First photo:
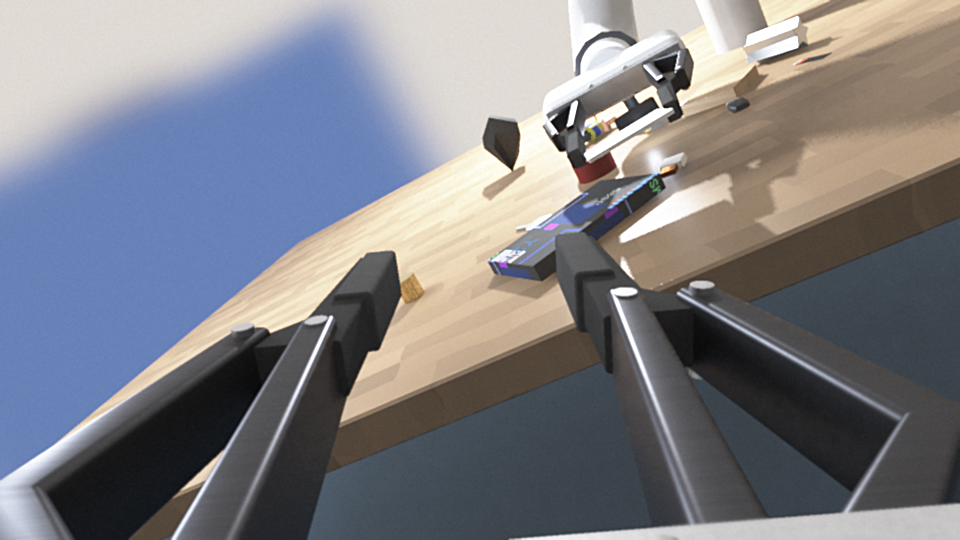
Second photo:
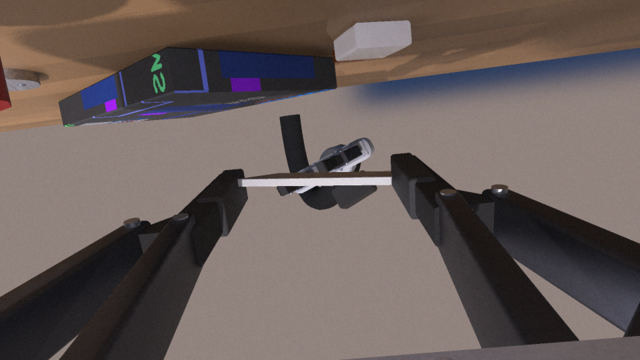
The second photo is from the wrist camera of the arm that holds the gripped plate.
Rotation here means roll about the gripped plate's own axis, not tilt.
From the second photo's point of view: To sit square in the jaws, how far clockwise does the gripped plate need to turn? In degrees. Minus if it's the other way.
-4
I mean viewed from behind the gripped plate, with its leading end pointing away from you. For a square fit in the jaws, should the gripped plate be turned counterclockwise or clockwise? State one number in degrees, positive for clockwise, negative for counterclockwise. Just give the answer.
-4
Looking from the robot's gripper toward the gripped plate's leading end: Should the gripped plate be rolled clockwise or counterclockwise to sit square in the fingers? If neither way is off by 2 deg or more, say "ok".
Counterclockwise
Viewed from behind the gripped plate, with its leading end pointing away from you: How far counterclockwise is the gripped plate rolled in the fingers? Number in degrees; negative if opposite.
-4
